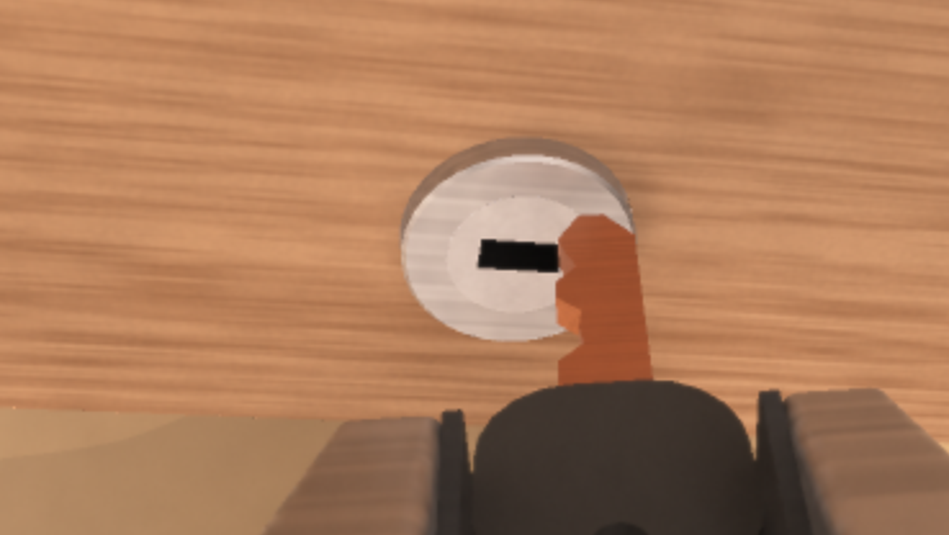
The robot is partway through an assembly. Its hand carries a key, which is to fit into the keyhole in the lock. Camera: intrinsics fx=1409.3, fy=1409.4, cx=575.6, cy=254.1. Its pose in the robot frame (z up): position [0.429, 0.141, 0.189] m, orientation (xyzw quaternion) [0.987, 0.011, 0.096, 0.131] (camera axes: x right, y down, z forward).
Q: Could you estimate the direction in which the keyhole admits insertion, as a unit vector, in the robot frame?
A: [0.03, 0.39, -0.92]

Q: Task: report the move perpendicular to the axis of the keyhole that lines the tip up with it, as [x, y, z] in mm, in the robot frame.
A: [-5.1, -5.2, -2.3]
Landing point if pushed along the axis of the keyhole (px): [585, 204]
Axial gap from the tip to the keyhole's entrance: 3 mm
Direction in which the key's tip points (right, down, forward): [-0.05, -0.62, 0.78]

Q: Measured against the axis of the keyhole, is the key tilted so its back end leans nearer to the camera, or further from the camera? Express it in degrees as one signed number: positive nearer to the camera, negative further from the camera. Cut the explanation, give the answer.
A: 1
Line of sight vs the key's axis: 37°
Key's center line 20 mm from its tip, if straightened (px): [628, 395]

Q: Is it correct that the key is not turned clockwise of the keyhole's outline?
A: Yes

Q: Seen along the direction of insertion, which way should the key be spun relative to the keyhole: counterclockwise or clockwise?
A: It should be spun clockwise.
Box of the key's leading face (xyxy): [578, 213, 603, 241]
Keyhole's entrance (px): [520, 255]

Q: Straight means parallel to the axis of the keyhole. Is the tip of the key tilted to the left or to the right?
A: The tip is tilted to the right.

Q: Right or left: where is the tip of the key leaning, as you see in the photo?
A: right

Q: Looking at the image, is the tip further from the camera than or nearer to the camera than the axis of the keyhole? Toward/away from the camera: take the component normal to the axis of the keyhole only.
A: Nearer

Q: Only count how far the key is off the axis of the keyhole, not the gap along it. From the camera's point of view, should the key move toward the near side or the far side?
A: Toward the far side.
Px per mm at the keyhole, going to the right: 11.5

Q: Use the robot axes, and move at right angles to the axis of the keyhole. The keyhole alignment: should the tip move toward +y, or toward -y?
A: -y

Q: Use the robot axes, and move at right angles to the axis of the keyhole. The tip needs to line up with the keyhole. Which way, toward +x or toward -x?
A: -x
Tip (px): [591, 228]

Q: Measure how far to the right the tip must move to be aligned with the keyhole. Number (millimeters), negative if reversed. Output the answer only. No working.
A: -6

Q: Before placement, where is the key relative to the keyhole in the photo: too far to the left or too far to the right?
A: It's too far to the right.

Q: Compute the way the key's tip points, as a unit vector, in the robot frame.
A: [0.11, 0.40, -0.91]
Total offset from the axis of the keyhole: 8 mm
